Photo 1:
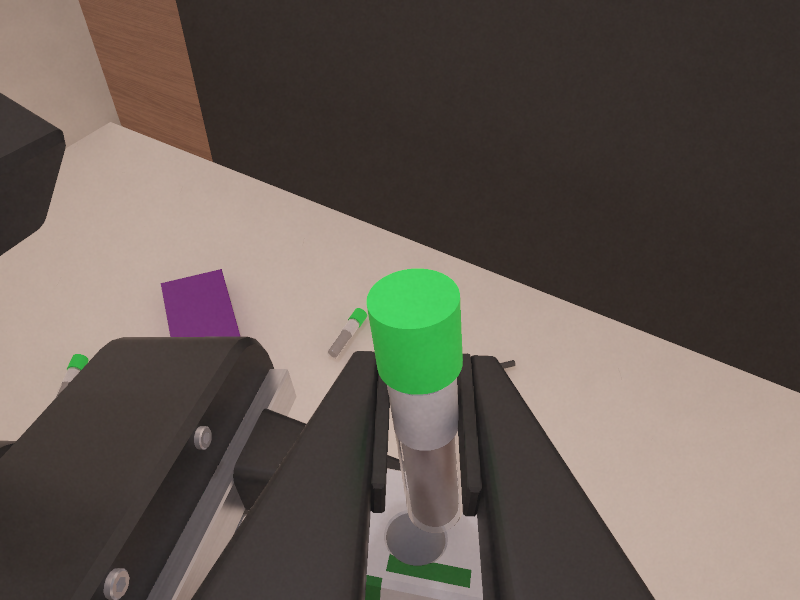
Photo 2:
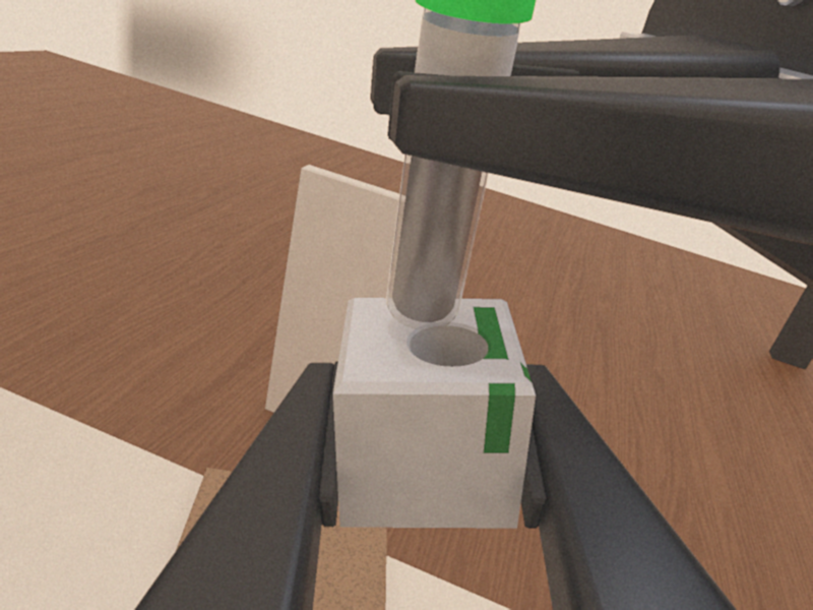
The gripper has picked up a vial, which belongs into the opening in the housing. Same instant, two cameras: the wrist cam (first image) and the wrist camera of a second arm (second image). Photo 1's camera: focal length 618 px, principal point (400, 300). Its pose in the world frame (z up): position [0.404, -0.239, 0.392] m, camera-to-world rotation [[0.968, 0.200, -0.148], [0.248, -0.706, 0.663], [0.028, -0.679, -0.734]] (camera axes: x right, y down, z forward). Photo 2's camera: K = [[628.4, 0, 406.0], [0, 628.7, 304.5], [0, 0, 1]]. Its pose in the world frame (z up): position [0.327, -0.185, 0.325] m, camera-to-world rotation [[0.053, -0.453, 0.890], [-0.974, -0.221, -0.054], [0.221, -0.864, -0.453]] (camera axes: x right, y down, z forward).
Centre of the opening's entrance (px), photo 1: (415, 536)
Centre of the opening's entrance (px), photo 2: (448, 342)

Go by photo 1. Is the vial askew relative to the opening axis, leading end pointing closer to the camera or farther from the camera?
Farther

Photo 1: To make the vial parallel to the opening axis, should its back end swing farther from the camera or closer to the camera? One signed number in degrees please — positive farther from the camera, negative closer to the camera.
6

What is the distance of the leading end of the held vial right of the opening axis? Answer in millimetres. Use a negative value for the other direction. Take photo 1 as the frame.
2.8

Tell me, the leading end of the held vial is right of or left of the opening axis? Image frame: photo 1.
Right
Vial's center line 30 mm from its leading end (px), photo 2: (460, 82)
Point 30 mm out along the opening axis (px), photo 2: (461, 110)

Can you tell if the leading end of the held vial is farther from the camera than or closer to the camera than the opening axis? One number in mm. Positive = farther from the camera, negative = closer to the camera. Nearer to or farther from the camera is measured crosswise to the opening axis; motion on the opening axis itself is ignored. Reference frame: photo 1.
3.5

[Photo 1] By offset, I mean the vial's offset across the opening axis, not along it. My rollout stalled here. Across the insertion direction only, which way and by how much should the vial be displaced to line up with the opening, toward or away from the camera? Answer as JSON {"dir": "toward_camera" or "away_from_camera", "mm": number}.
{"dir": "toward_camera", "mm": 3.5}
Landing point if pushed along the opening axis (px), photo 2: (420, 332)
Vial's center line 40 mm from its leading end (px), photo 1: (418, 347)
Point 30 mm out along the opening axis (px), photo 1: (430, 415)
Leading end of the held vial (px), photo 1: (435, 509)

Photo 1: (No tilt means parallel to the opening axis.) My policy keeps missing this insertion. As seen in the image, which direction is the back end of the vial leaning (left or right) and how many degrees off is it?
Left, 8 degrees

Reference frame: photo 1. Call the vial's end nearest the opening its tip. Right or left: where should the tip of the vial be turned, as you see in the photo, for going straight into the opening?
left
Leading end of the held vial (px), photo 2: (421, 309)
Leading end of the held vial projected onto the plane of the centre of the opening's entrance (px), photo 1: (433, 521)

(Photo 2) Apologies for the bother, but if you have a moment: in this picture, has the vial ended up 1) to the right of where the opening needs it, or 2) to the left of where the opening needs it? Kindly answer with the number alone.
2

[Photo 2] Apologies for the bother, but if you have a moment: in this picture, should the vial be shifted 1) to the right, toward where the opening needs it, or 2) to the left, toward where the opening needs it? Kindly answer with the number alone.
1

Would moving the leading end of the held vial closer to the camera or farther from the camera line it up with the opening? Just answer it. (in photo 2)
Closer

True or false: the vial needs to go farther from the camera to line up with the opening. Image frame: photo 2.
False
